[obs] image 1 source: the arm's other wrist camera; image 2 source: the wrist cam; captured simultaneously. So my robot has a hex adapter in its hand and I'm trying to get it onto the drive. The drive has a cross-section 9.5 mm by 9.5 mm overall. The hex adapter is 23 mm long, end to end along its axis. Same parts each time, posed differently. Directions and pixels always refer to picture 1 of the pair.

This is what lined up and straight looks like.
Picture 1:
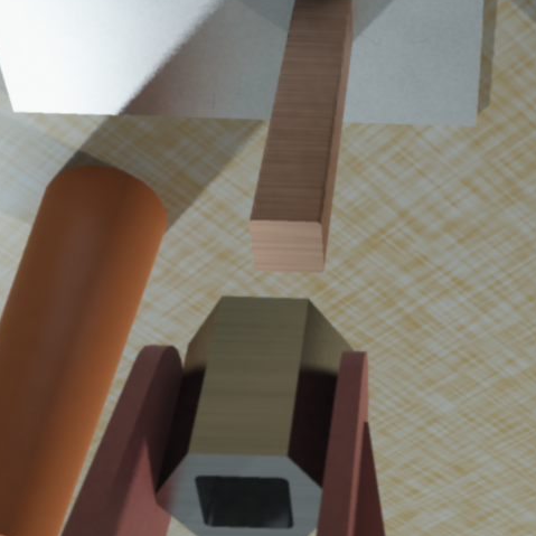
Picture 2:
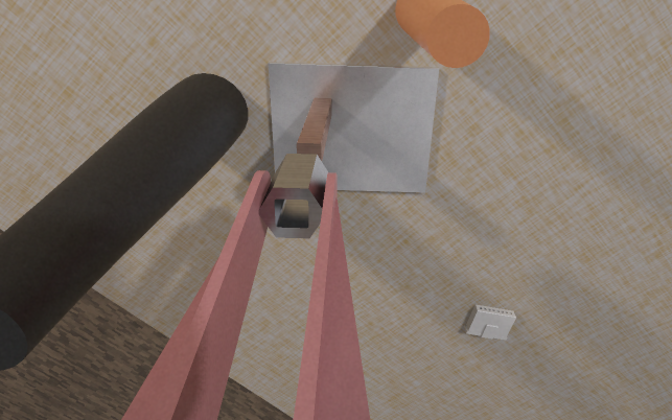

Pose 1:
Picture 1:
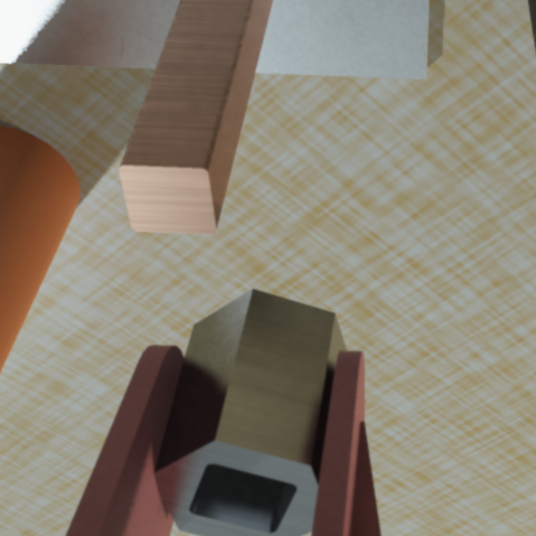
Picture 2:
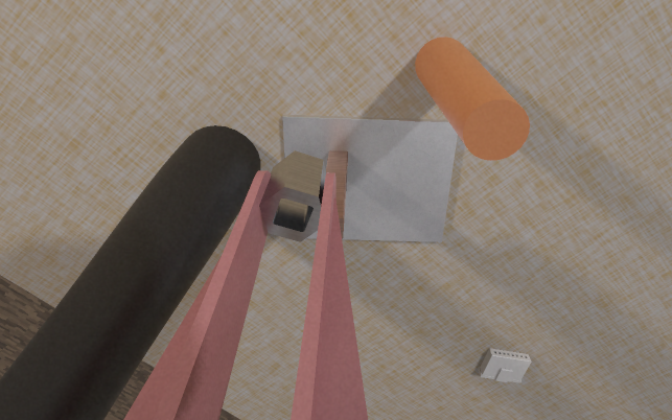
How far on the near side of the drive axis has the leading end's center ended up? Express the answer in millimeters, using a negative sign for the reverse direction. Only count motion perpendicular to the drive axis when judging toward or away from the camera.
-19.2
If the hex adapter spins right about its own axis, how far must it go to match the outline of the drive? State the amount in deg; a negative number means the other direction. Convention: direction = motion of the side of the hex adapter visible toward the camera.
-19
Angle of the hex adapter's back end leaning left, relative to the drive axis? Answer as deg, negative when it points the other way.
2
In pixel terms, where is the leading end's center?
(275, 345)
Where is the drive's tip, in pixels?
(168, 200)
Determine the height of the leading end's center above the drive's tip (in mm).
0.7 mm

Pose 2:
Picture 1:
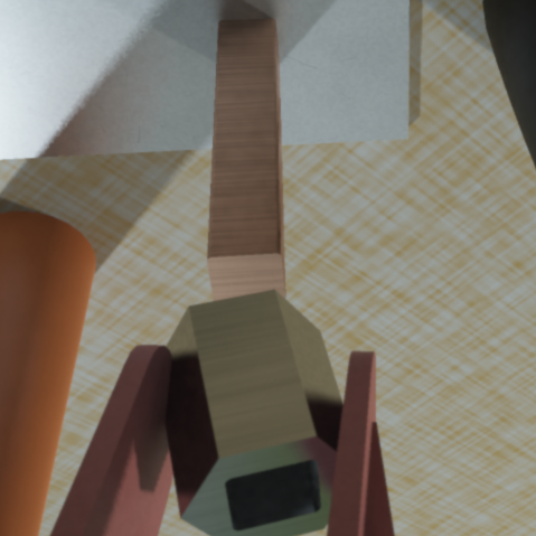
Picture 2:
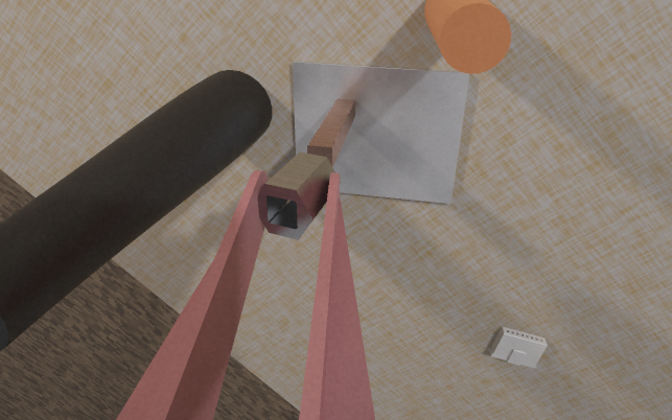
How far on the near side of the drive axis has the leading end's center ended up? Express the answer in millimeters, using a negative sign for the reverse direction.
1.1
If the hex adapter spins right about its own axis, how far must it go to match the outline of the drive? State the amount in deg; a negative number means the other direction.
0
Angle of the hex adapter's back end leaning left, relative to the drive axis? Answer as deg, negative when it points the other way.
-10
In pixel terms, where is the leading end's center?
(238, 345)
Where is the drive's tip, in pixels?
(247, 281)
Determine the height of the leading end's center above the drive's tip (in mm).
12.2 mm

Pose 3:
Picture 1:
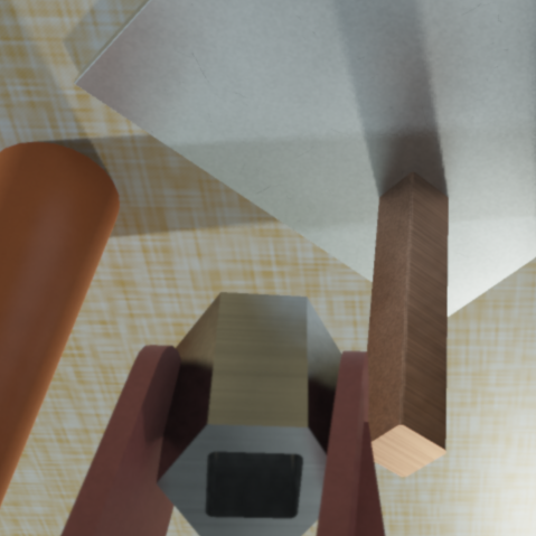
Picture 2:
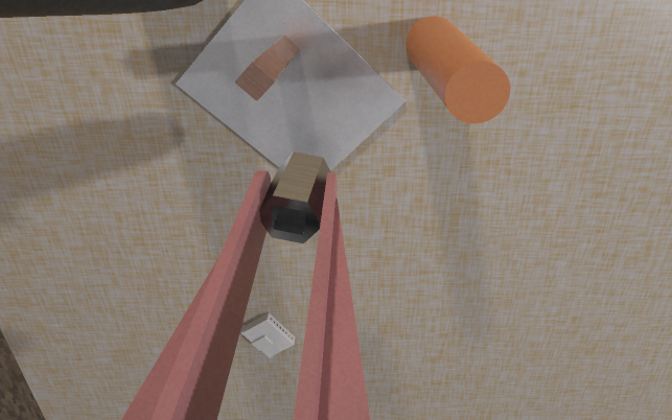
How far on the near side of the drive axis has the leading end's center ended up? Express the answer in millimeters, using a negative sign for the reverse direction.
28.3
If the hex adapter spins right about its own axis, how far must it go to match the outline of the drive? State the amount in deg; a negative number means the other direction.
36
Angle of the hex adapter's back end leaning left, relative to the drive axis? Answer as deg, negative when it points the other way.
-5
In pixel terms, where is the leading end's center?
(260, 349)
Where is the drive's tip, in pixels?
(402, 451)
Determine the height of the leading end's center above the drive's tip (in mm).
7.0 mm

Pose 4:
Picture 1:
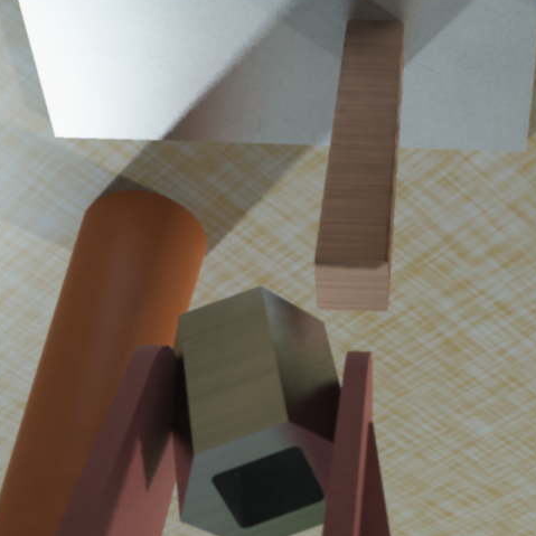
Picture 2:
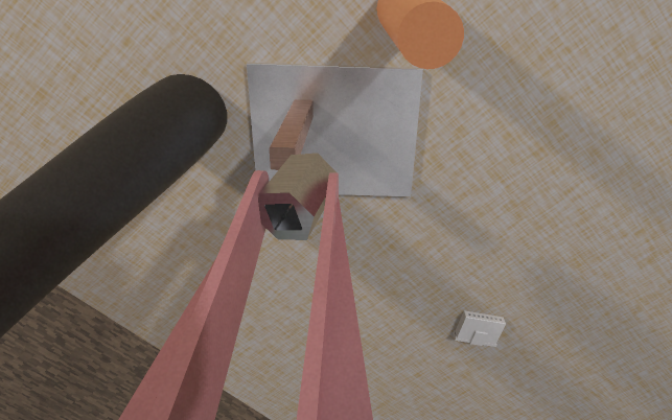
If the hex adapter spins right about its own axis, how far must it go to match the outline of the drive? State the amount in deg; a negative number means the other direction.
15
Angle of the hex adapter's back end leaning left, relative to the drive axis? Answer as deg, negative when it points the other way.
-14
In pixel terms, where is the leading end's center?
(245, 348)
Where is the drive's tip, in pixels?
(351, 285)
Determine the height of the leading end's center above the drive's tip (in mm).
11.4 mm

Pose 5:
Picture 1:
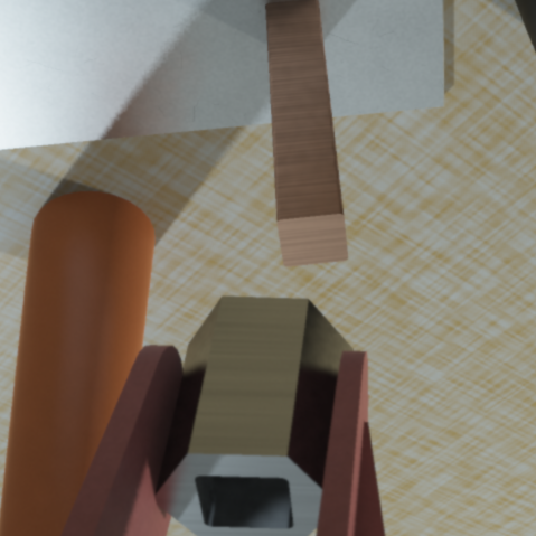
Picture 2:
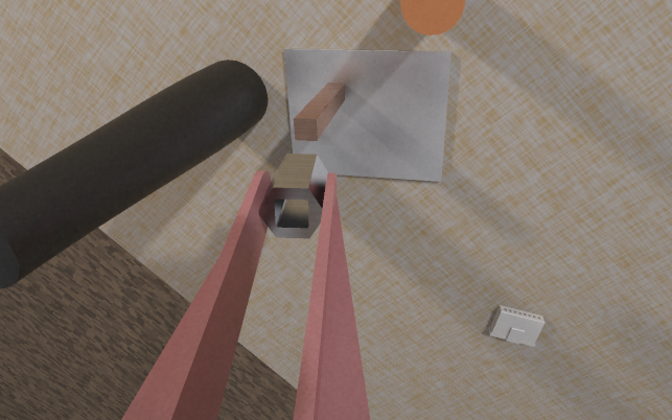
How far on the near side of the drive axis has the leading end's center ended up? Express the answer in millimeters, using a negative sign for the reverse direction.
6.9
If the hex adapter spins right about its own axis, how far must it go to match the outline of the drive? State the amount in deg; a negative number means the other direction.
-2
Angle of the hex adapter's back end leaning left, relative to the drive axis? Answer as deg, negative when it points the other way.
9
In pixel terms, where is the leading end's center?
(271, 344)
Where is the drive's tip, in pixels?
(313, 240)
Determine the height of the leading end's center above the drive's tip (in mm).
24.9 mm
